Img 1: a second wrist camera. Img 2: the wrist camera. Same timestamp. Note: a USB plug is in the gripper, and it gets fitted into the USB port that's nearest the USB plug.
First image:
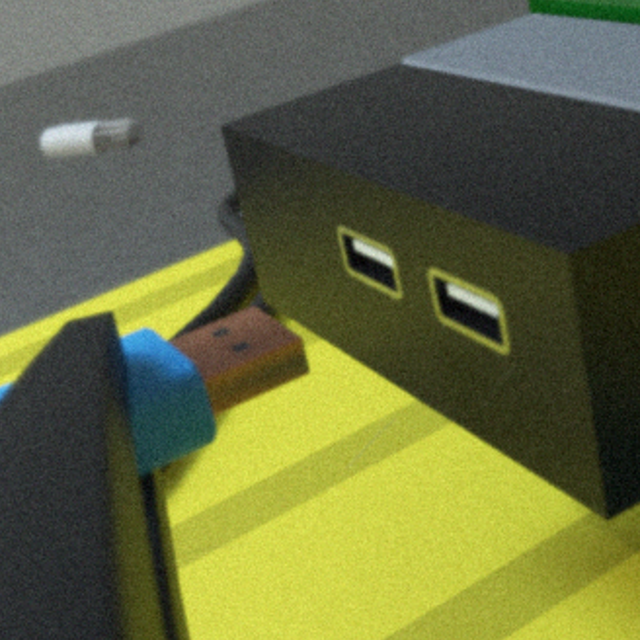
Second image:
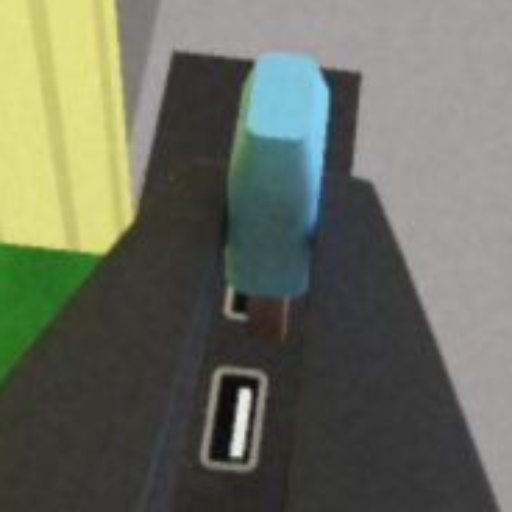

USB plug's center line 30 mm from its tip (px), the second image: (280, 134)
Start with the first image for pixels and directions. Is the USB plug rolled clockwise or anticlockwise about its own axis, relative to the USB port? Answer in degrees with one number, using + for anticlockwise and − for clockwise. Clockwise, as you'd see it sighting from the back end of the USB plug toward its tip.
0
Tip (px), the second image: (270, 298)
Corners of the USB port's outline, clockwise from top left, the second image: (220, 372), (260, 377), (248, 465), (206, 461)
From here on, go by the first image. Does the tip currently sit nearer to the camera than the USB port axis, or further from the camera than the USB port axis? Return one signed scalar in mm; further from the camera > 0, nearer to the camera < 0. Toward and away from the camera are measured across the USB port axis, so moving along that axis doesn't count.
3.1
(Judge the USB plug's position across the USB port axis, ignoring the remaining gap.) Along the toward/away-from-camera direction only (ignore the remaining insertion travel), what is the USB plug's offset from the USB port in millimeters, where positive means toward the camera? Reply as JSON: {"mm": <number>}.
{"mm": -3.1}
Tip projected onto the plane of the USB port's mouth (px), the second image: (263, 386)
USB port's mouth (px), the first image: (467, 309)
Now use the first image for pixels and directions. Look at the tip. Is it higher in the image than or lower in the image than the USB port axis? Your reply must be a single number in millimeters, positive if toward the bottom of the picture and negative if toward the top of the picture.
-5.2
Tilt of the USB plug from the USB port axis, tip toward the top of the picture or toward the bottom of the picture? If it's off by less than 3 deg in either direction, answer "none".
none
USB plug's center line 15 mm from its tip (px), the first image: (156, 392)
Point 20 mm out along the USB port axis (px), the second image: (238, 333)
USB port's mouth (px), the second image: (234, 418)
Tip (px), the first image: (282, 338)
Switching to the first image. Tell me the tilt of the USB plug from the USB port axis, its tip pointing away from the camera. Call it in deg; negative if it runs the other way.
0
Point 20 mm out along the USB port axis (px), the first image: (312, 377)
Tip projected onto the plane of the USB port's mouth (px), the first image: (437, 272)
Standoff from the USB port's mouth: 20.3 mm
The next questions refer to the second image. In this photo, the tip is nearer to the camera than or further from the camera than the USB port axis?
Further
